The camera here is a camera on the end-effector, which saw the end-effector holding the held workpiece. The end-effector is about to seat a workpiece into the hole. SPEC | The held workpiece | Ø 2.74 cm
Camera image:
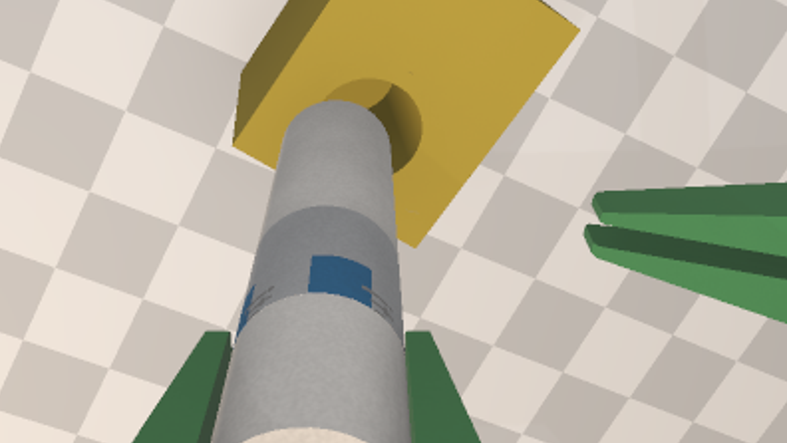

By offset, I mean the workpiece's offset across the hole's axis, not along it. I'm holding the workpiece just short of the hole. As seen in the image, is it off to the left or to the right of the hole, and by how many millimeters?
To the left, 8.7 mm
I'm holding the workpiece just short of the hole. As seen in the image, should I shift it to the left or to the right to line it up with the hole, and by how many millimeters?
To the right, 8.7 mm
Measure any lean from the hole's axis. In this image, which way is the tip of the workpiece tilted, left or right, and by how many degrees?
Right, 6 degrees
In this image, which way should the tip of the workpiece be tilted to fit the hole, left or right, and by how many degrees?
Left, 6 degrees
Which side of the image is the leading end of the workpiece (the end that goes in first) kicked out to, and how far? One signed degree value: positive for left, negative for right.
-6°
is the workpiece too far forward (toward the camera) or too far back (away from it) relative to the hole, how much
too far back, 1.8 mm
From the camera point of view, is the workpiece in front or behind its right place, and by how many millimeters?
Behind, 1.8 mm
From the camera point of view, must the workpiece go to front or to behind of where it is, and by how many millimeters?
To front, 1.8 mm
